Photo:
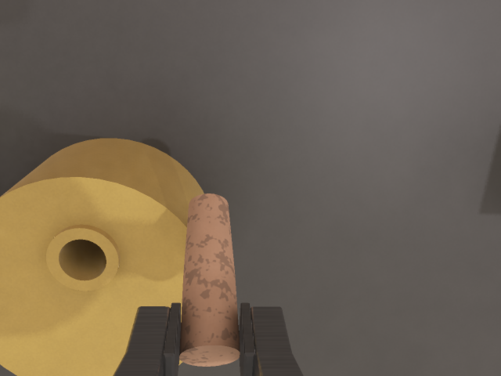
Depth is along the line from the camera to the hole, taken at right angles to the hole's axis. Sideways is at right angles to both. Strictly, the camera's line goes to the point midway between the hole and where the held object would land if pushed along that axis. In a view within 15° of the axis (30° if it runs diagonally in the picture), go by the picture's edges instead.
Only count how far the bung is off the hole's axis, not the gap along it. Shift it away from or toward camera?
Away
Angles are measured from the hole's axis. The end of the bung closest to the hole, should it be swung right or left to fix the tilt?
It should be swung right.
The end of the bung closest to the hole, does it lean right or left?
It leans left.
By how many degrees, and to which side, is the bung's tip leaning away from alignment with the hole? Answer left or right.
11 degrees, left
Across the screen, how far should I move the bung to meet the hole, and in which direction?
30.7 mm to the left
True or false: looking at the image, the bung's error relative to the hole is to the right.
True
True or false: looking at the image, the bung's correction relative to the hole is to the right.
False
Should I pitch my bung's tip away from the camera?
Yes.
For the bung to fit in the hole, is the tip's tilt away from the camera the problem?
No
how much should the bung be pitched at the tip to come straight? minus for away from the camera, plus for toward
-30°
